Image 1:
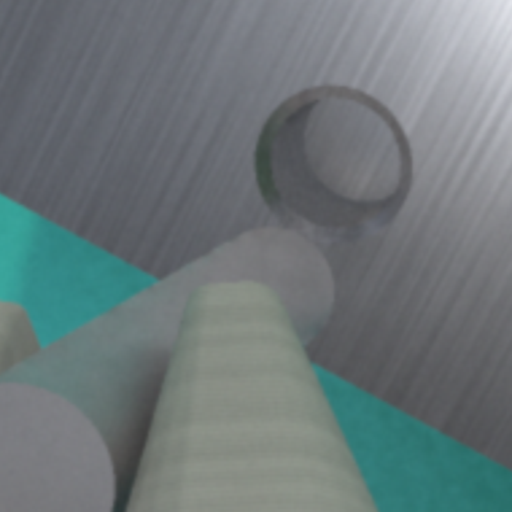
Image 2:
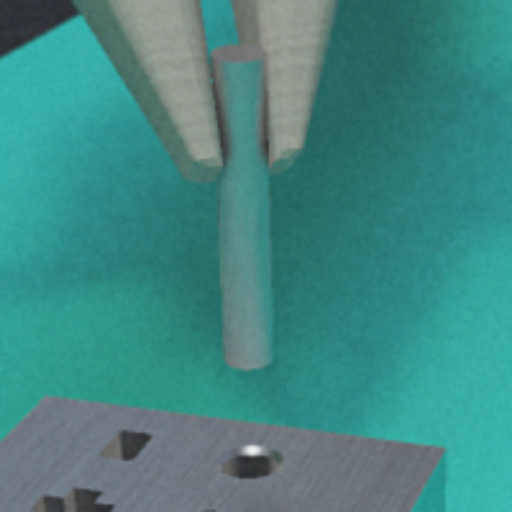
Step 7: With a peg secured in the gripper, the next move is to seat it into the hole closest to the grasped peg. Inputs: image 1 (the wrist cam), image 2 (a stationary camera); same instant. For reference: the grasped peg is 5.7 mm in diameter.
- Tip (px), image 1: (271, 289)
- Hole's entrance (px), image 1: (333, 165)
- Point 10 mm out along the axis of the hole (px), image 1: (294, 195)
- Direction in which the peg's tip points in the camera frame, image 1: [0.08, -0.18, 0.98]
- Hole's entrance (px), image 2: (250, 462)
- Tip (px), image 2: (248, 357)
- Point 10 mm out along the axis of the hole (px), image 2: (246, 382)
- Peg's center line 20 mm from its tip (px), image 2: (243, 189)
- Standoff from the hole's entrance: 11 mm
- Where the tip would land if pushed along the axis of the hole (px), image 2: (252, 444)
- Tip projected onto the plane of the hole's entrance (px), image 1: (316, 247)
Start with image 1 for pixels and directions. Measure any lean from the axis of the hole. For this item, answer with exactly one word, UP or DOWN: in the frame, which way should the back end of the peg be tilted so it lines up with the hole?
DOWN
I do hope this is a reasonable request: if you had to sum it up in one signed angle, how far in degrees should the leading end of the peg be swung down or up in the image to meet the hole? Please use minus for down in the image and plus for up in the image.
+2°
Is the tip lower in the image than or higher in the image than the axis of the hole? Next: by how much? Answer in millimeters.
4 mm lower
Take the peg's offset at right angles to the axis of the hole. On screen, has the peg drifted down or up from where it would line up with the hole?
Down
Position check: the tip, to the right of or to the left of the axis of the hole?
Left
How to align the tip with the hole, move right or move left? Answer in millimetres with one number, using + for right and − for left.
1
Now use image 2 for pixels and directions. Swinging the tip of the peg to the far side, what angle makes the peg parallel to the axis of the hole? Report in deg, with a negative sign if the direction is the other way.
-2
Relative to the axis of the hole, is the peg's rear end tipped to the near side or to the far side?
Near side
